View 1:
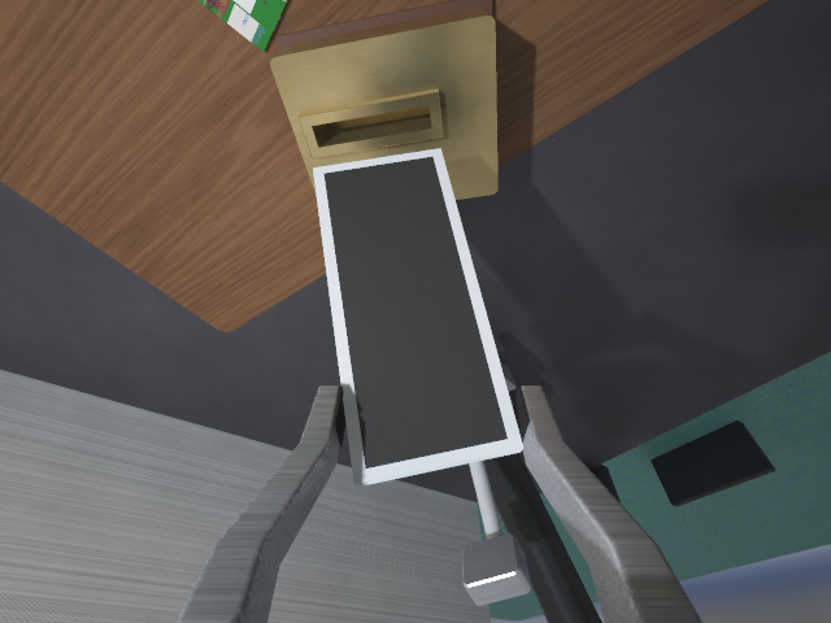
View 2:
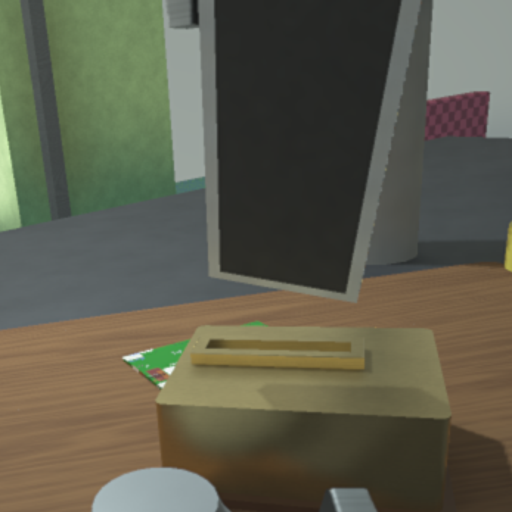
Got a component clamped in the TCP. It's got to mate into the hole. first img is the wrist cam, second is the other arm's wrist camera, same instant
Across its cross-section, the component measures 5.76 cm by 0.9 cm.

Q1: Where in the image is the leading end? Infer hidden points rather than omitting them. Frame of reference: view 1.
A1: [378, 163]
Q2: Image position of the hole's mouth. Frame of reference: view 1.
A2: [371, 127]
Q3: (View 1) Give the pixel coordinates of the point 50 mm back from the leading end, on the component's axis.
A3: [397, 259]
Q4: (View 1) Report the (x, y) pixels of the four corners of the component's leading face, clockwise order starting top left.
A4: [315, 167], [437, 148], [436, 158], [319, 177]
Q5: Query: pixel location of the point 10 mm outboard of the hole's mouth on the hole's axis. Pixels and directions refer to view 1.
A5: [370, 133]
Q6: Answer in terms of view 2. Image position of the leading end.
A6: [282, 283]
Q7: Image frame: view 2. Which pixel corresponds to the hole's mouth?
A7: [276, 345]
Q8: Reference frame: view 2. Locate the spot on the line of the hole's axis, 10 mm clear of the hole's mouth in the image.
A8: [276, 323]
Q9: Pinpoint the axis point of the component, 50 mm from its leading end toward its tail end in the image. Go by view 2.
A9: [291, 181]
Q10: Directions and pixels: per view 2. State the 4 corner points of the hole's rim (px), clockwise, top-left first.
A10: [209, 339], [351, 342], [350, 352], [205, 348]
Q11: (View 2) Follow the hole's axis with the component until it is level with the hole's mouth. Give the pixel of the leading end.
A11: [283, 352]
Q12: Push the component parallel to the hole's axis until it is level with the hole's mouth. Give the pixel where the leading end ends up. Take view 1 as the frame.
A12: [381, 140]
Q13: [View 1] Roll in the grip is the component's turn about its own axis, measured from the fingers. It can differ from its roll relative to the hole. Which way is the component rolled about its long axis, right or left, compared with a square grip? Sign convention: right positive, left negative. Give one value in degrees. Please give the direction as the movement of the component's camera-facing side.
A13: 0
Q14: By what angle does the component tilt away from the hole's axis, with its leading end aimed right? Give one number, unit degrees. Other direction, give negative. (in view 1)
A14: -18
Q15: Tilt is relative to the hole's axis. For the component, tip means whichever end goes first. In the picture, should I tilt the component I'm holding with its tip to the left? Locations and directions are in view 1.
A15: No
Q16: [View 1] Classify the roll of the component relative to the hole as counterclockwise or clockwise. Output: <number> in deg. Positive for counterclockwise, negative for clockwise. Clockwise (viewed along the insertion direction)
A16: -6
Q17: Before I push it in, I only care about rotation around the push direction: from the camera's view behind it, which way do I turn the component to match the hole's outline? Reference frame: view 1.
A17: Counterclockwise
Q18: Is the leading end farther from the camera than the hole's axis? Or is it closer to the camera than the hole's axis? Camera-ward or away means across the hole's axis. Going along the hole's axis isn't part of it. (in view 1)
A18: farther
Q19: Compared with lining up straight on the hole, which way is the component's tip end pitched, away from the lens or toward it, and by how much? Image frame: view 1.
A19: Toward the lens, 24°
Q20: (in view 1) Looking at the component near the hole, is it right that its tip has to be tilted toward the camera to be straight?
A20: No
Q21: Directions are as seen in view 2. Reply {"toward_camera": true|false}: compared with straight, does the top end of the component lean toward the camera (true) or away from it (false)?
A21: {"toward_camera": true}
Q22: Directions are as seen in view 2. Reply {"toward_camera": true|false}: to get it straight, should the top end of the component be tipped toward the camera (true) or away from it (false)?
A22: {"toward_camera": false}
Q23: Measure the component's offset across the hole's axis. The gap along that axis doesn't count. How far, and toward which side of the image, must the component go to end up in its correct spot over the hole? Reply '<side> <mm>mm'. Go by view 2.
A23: left 2.8mm
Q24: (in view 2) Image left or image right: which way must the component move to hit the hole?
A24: Image left
